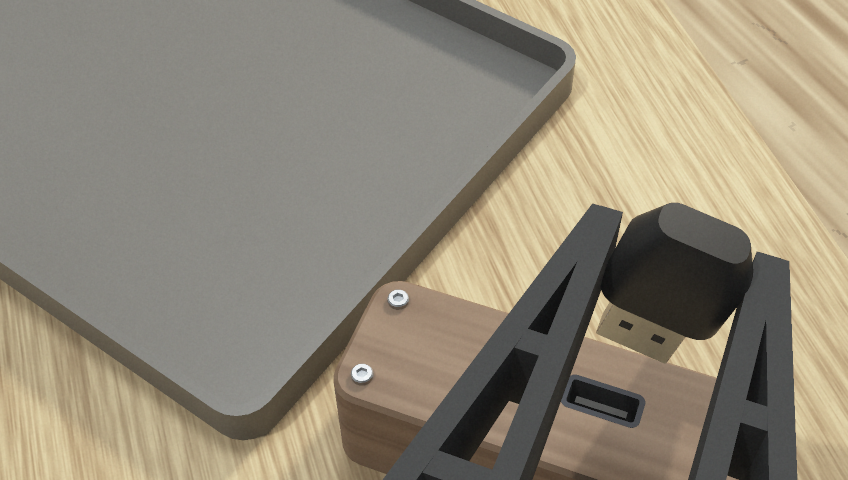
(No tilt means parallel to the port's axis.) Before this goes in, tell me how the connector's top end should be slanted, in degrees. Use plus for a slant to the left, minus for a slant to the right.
+11°
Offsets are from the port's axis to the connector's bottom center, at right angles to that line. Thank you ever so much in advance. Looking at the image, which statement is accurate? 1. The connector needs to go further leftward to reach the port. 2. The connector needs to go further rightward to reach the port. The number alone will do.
1
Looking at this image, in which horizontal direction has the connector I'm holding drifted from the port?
To the right.
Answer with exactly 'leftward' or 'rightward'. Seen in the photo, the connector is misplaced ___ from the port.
rightward
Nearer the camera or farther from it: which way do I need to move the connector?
Farther from it.
